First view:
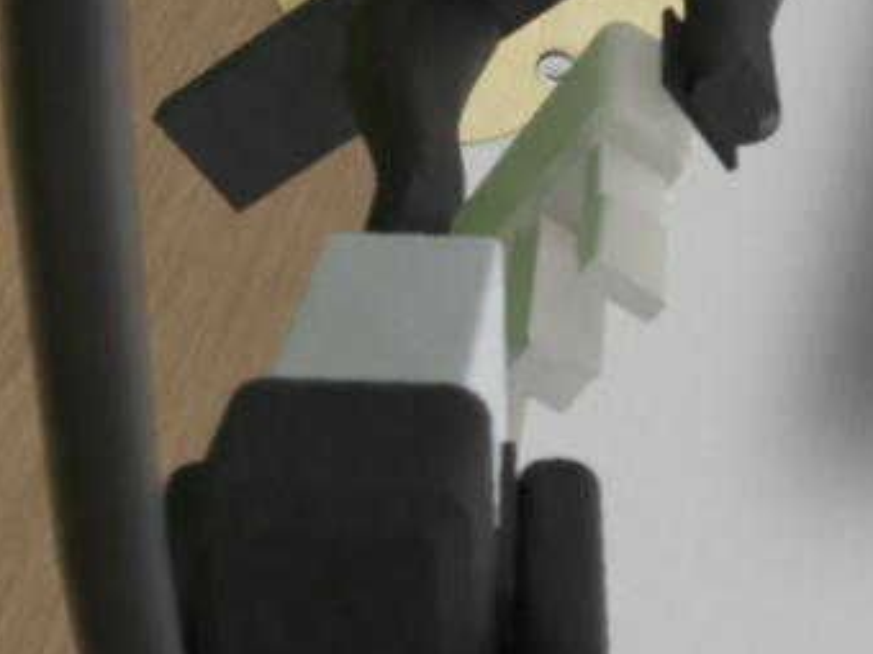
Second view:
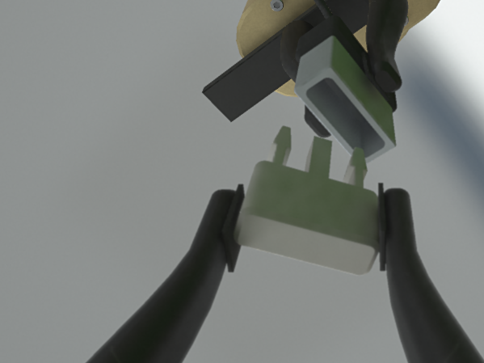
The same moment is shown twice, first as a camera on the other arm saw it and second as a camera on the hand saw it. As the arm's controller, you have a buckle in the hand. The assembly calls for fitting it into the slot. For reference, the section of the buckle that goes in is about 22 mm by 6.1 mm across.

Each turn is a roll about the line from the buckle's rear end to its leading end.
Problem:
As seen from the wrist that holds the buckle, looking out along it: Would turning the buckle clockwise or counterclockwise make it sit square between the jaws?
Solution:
counterclockwise

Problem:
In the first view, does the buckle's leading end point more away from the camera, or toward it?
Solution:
toward

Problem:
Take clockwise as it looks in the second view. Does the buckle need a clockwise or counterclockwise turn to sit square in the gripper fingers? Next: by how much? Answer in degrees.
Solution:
19 degrees counterclockwise

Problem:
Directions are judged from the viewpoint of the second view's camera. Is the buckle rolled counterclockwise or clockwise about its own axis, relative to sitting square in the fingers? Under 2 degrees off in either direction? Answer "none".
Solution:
clockwise

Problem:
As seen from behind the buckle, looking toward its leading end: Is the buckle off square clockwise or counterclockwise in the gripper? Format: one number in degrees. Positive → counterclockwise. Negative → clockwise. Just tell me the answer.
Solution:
-19
